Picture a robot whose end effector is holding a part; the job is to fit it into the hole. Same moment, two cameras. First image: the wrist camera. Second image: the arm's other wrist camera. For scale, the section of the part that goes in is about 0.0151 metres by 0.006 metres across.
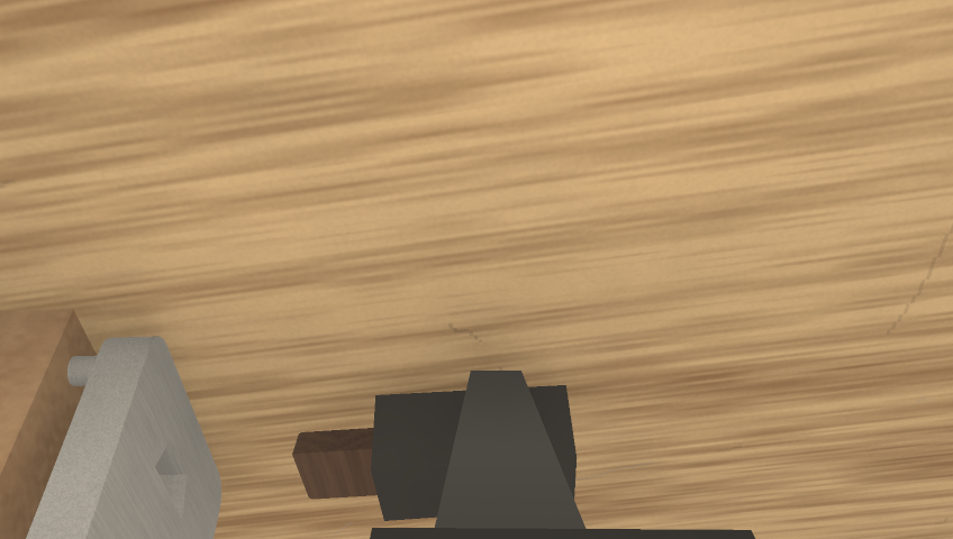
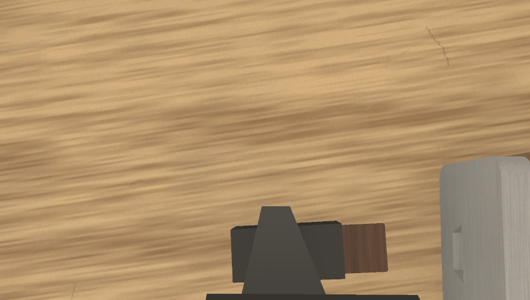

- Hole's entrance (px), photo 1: x=174, y=475
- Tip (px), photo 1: x=302, y=463
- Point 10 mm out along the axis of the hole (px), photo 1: x=231, y=473
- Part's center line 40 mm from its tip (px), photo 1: x=524, y=449
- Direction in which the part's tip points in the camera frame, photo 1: [-1.00, 0.07, 0.01]
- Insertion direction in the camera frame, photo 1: [-1.00, 0.02, -0.02]
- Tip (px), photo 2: x=384, y=246
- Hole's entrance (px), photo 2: x=457, y=252
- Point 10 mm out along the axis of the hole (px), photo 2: x=424, y=252
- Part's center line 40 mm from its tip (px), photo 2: x=259, y=251
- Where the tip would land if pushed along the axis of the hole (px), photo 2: x=454, y=246
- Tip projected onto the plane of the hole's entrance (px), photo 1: x=180, y=466
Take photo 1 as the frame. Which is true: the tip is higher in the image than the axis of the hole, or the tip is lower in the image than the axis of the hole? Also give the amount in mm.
Higher, 1.5 mm
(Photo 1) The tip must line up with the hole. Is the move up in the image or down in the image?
Down
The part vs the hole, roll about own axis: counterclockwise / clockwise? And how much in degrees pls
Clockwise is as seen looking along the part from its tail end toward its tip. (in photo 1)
0 degrees
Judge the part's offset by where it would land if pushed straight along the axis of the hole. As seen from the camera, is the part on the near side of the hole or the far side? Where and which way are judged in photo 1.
far
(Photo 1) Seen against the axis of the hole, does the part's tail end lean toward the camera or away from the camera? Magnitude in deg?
Toward, 3 degrees
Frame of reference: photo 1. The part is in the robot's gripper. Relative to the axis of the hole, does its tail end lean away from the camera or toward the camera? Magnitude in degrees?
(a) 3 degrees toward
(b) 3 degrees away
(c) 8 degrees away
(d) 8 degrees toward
a
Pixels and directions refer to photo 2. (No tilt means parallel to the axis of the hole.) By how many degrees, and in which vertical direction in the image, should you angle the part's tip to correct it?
3° down
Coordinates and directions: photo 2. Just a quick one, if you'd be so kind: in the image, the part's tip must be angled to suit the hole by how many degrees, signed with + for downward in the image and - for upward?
+3°
